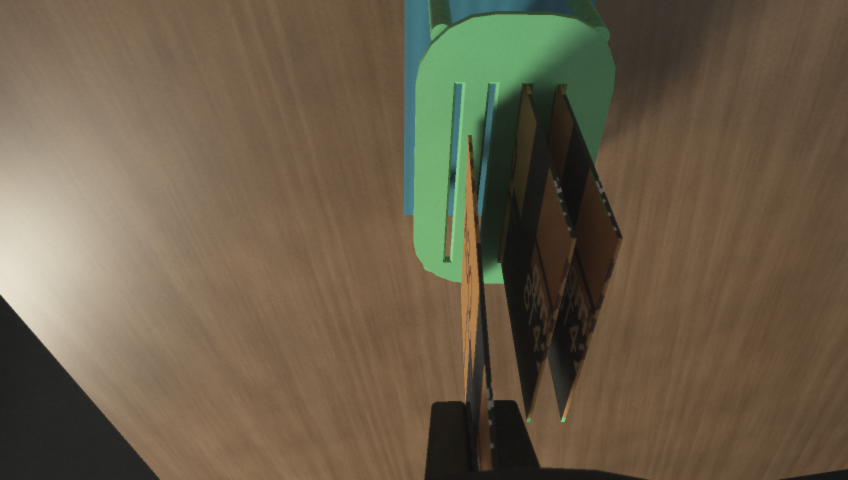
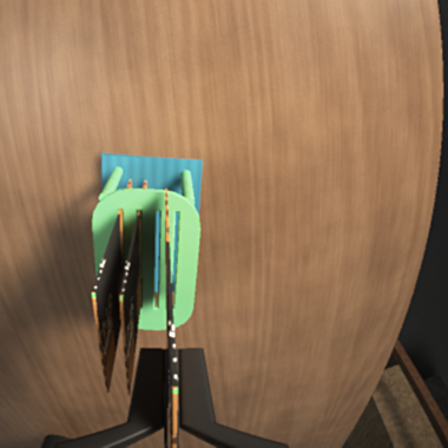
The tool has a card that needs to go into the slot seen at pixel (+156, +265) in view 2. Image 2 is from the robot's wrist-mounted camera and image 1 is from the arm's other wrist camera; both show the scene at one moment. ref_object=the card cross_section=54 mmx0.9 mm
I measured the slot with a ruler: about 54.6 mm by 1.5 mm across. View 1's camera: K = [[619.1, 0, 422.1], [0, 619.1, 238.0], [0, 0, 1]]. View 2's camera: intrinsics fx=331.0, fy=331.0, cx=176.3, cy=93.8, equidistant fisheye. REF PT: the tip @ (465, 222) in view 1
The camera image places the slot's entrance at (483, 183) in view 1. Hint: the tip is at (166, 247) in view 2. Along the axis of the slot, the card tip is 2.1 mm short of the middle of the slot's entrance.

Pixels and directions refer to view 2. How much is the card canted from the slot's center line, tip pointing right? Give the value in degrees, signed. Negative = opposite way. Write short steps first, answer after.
Tip at (166, 247)
50 mm back along its center line: (169, 336)
If it were straight, that would be at (163, 336)
The difference has a component of 6.1 px right
At about 3.5 px/mm, that's 6.1 / 3.5 = 1.7 mm
Its tail end leans asin(1.7 / 50) = 2° that way, so its tip points left
Answer: -2

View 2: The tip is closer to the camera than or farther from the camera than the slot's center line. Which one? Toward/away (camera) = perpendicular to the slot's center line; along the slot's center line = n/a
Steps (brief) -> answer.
View 2: tip at (166, 247), slot at (156, 265)
View 1: tip at (465, 222), slot at (483, 183)
Let g be the gap along the axis, d the offset away from view 2's camera, and s the offset to the right in view 2
s ≈ 3.5 mm
In view 2 it looks -7.9 mm out along the axis: 0.6 g + 0.8 d - 0.02 s = -7.9
In view 1 it looks 9.4 mm out along the axis: 0.6 g - 0.78 d - 0.18 s = 9.4
Solving: g = 2.0 mm, d = -11.3 mm
Answer: closer

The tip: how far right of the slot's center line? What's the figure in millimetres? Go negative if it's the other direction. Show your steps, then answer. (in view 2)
Tip at (166, 247), slot at (156, 265)
Gap along the axis ≈ 2.1 mm
Pushed straight in, it lands at (166, 244)
Its miss has a component of 8.3 px right
Scale that way ≈ 2.35 px/mm
Offset = 8.3 / 2.35 = 3.5 mm
Answer: 3.5

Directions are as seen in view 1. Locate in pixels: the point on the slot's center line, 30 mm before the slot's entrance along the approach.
(495, 265)

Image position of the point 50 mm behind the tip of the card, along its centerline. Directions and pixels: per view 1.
(474, 382)

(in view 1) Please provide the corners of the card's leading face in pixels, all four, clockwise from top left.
(467, 139), (471, 139), (464, 290), (460, 290)

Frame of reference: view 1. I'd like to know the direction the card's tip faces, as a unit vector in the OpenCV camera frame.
[0.02, -0.66, 0.75]

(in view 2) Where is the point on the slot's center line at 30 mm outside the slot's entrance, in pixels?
(153, 312)

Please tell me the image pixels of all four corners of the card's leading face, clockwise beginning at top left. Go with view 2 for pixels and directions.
(165, 192), (167, 192), (167, 292), (165, 292)

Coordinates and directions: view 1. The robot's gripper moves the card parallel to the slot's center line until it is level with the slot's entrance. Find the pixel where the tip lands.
(465, 217)
